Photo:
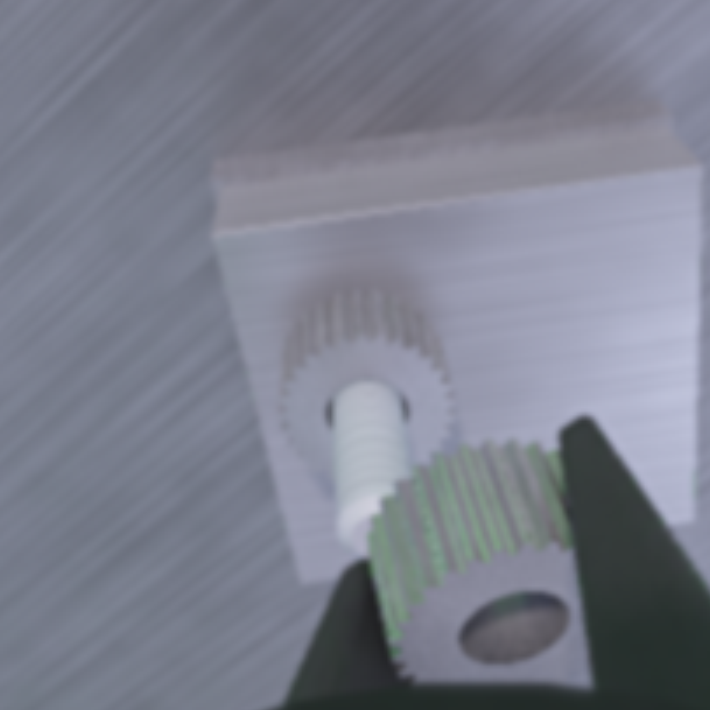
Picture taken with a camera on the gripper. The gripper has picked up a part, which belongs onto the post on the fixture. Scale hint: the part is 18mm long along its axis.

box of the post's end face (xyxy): [350, 513, 407, 559]
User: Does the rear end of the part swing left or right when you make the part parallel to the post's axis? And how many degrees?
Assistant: 5° left
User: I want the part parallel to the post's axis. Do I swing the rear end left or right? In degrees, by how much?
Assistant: 5° left
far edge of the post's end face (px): (383, 558)
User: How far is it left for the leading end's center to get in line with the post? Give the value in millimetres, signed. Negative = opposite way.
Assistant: 14.3
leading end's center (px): (480, 524)
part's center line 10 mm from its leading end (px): (498, 579)
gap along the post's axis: 12.9 mm
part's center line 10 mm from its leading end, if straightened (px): (490, 570)
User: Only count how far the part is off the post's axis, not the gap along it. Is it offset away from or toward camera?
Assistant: Toward
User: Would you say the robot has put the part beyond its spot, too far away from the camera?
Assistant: No
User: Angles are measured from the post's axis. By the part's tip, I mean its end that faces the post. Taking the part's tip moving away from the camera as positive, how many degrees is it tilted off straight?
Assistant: -11°
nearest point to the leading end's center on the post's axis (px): (384, 592)
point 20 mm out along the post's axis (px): (388, 626)
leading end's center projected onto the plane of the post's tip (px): (468, 471)
